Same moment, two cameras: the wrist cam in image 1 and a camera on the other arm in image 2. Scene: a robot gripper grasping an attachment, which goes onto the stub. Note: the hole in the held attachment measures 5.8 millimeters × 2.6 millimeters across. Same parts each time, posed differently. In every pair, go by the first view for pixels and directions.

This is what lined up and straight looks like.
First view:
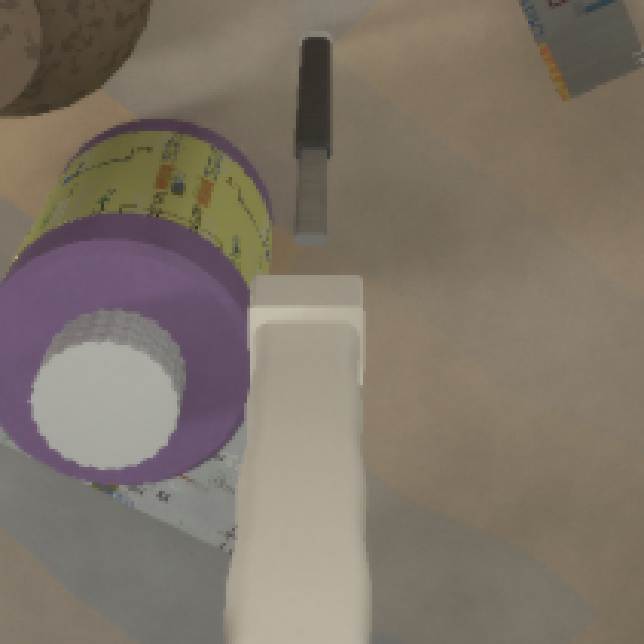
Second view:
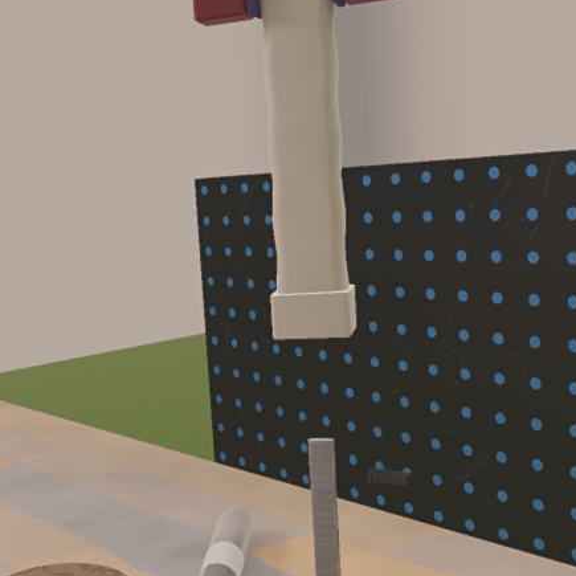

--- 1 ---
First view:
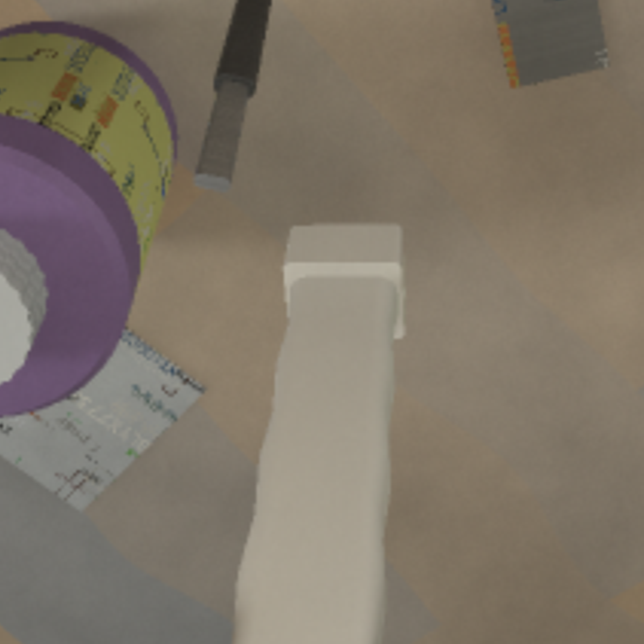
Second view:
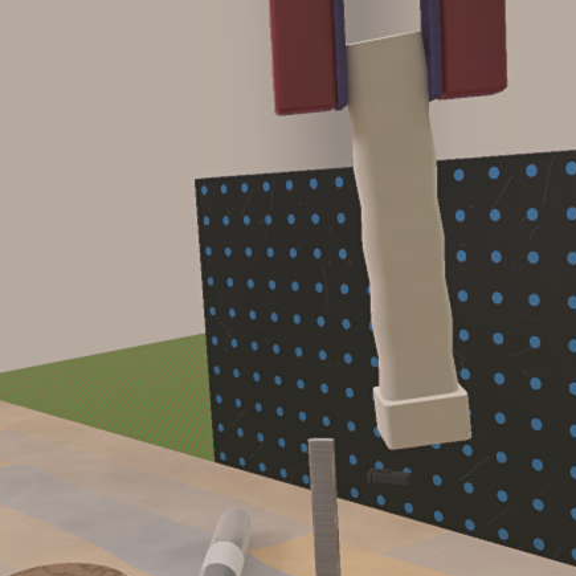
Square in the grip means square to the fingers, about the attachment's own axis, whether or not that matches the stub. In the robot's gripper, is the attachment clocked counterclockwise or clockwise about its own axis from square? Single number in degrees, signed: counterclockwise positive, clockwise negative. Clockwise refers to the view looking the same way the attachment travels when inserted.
3.7
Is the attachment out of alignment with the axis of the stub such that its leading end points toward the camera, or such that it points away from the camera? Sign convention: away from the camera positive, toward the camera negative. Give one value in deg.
-6.2
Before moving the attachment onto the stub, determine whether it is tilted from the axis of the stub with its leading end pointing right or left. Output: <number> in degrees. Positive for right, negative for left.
3.8
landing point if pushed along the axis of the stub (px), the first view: (348, 250)
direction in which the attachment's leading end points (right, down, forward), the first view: [0.08, -0.41, 0.91]
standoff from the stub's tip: 3.0 mm

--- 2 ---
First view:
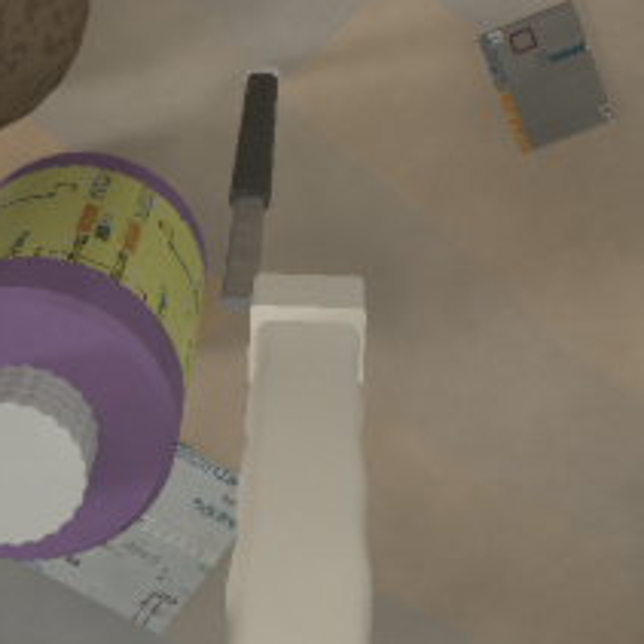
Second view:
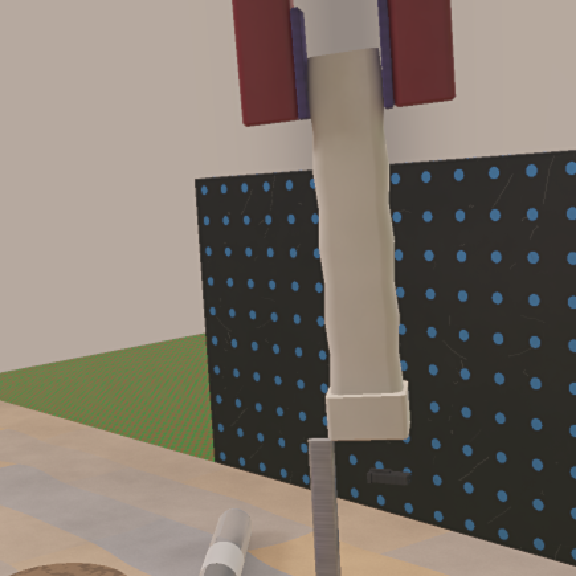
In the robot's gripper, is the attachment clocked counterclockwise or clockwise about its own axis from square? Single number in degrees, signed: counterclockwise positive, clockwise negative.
-2.3
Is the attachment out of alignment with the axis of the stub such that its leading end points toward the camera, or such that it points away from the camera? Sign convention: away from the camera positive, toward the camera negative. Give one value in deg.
-1.6
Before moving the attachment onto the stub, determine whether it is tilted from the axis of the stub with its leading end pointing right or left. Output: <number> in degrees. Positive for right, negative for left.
1.2
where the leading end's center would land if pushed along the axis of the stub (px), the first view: (307, 306)
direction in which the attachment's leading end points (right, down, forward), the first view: [0.00, -0.28, 0.96]
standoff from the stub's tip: 1.7 mm
